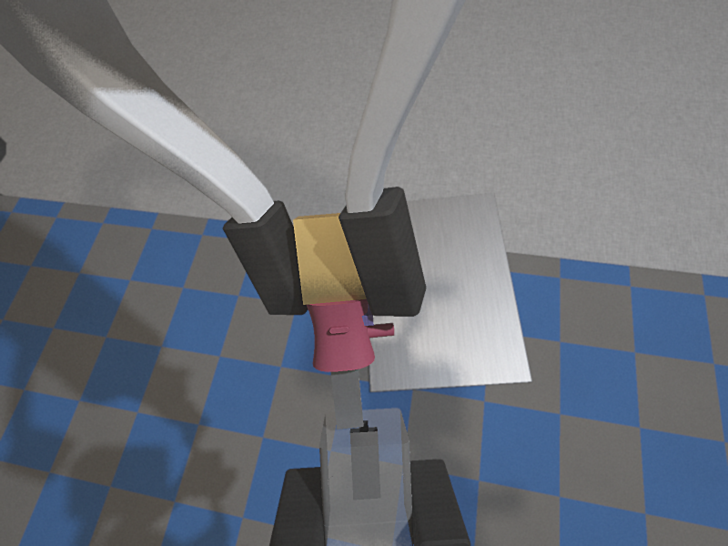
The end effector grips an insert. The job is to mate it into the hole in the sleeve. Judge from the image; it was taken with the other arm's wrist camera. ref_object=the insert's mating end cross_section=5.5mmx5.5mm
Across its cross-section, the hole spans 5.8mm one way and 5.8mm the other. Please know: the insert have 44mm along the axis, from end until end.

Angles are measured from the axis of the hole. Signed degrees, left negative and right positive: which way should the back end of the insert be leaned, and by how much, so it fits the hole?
+2.5°
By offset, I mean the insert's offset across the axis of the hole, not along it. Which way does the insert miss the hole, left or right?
left
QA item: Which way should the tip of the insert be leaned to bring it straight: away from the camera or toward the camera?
The tip should be leaned 9.7° toward the camera.
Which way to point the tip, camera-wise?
Toward the camera.
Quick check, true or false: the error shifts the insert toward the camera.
True
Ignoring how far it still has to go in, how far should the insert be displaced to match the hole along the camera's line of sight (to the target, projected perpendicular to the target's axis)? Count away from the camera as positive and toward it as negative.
+1.2 mm
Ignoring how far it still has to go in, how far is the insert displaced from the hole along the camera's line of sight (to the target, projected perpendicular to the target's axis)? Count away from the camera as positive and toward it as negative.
-1.2 mm
